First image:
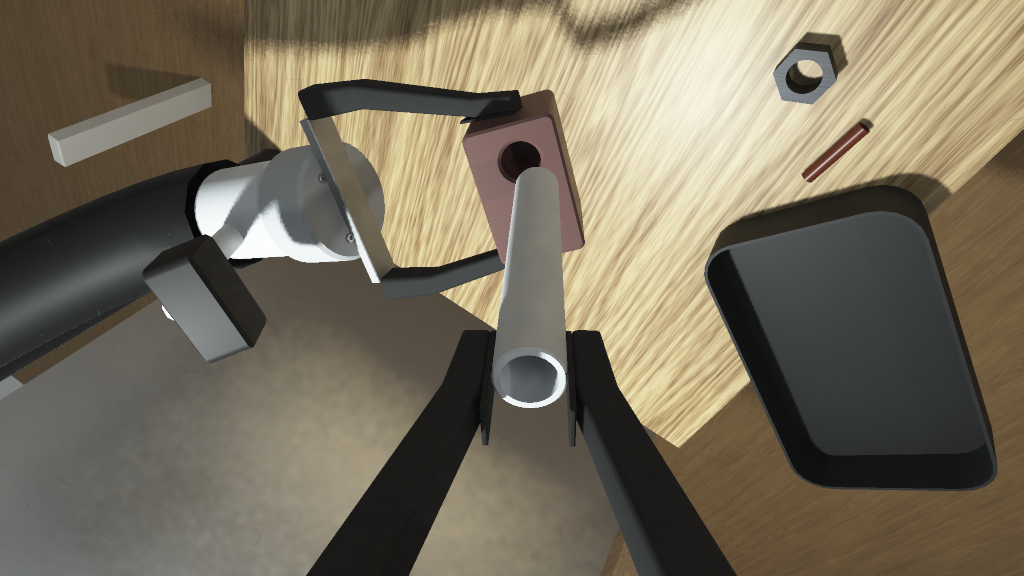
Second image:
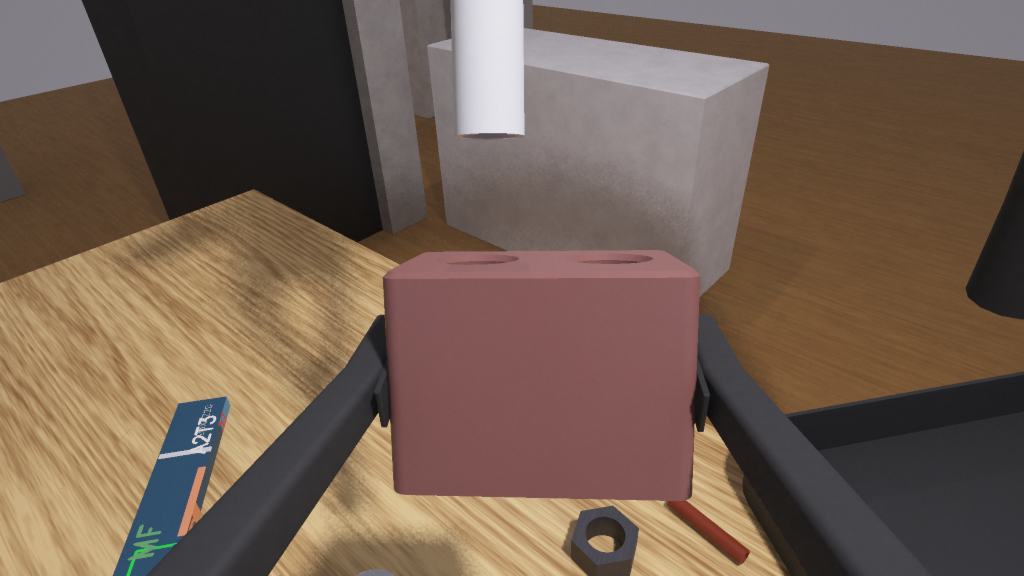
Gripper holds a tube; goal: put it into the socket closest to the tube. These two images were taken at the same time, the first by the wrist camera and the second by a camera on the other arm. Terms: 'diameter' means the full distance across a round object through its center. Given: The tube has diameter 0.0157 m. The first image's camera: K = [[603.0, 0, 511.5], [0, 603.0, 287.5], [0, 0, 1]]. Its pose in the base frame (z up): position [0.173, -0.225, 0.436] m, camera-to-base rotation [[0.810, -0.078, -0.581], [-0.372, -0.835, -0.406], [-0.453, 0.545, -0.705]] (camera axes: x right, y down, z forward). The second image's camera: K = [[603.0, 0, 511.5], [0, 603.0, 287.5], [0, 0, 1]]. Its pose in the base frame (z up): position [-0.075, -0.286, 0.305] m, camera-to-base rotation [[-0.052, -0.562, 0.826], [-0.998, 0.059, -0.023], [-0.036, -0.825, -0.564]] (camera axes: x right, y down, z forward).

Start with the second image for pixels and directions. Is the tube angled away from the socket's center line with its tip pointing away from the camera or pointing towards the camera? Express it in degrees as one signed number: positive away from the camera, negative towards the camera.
-1

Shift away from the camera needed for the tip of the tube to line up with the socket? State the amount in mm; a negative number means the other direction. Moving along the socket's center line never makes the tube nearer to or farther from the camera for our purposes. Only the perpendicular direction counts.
-6

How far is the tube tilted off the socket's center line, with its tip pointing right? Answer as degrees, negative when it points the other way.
0

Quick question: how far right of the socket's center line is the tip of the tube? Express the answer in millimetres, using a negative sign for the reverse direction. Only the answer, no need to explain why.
+4

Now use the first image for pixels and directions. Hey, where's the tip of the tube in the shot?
(536, 187)

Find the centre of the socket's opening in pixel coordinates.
(520, 161)

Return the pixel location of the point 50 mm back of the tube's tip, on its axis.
(534, 247)

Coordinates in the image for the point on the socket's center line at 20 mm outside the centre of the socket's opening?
(518, 178)

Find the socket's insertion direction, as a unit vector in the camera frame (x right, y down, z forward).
[0.06, -0.50, 0.87]

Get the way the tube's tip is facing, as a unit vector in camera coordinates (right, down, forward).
[0.05, -0.49, 0.87]

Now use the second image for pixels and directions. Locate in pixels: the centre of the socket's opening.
(476, 259)

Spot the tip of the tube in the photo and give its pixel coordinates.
(489, 136)

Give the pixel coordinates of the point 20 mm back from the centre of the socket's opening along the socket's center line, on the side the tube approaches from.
(474, 166)

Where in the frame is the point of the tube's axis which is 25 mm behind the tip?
(487, 18)

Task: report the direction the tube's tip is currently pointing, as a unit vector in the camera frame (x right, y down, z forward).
[0.01, 0.99, 0.16]

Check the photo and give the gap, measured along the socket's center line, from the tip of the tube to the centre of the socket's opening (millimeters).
27 mm

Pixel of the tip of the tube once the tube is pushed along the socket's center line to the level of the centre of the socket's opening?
(491, 255)

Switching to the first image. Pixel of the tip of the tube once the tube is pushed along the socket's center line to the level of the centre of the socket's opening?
(538, 164)
